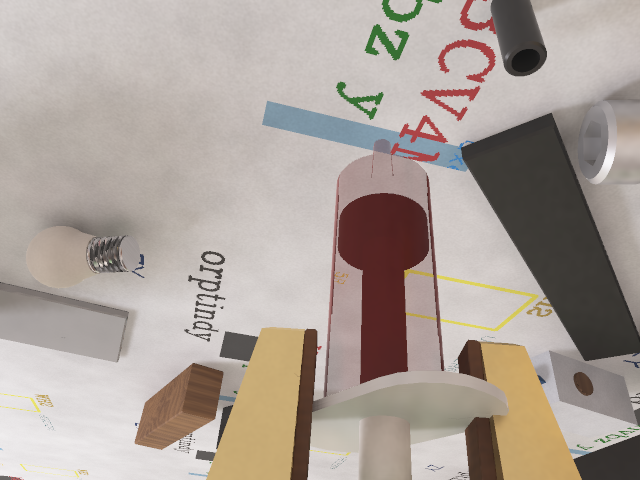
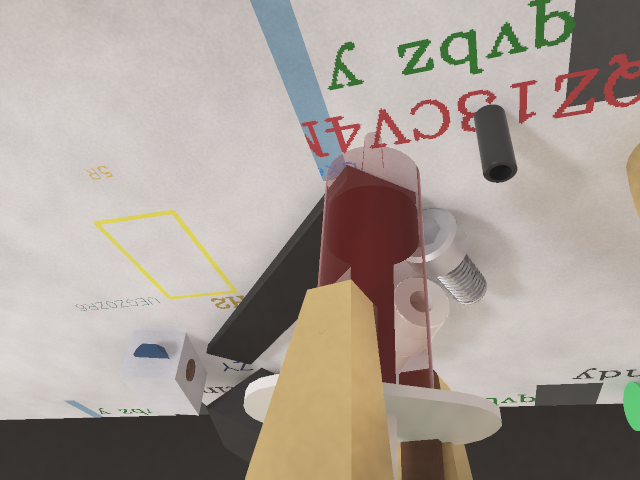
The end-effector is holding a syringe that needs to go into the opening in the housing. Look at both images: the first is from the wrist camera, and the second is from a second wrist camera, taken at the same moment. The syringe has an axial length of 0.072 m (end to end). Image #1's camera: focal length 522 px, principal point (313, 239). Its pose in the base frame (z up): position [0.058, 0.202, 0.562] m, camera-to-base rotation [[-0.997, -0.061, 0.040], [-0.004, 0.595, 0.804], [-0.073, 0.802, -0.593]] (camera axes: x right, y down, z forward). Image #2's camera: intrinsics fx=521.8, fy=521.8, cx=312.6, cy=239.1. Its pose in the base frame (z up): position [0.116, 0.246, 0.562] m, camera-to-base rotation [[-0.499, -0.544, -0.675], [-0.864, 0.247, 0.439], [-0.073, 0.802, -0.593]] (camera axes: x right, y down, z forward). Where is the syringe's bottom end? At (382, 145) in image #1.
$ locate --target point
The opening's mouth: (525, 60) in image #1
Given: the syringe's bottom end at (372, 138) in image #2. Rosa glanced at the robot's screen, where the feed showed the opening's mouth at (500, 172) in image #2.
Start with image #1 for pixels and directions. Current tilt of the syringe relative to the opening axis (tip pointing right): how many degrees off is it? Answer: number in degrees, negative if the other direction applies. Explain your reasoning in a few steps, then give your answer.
Tip at (382, 145)
50 mm back along its center line: (384, 377)
If it were straight, that would be at (384, 377)
The difference has a component of 0.0 px right
At about 6.64 px/mm, that's 0.0 / 6.64 = 0.0 mm
Its back end leans asin(0.0 / 50) = 0° that way
Answer: 0
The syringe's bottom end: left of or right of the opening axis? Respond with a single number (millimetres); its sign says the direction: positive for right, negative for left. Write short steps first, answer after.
Tip at (382, 145), opening at (525, 60)
Gap along the axis ≈ 2.0 mm
Pushed straight in, it lands at (382, 138)
Its miss has a component of 151.2 px left
Scale that way ≈ 5.42 px/mm
Offset = 151.2 / 5.42 = 27.9 mm
Answer: -27.9
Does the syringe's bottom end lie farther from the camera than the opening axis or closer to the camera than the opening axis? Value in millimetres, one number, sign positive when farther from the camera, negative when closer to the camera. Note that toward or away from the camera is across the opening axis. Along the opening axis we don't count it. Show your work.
Image #1: tip at (382, 145), opening at (525, 60)
Image #2: tip at (372, 138), opening at (500, 172)
Let g be the gap along the axis, d the offset away from image #1's camera, and s the offset to the right in image #1
s ≈ -27.9 mm
In image #1 it looks 5.8 mm out along the axis: 0.61 g + 0.77 d + 0.17 s = 5.8
In image #2 it looks -22.6 mm across the axis (right is positive): -0.91 d + 0.41 s = -22.6
Solving: g = 1.8 mm, d = 12.3 mm
Answer: 12.3
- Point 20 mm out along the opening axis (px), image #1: (547, 138)
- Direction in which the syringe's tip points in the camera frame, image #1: [0.07, -0.80, 0.59]
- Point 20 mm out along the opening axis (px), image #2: (514, 246)
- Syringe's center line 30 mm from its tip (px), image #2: (372, 259)
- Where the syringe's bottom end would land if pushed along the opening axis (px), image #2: (372, 131)
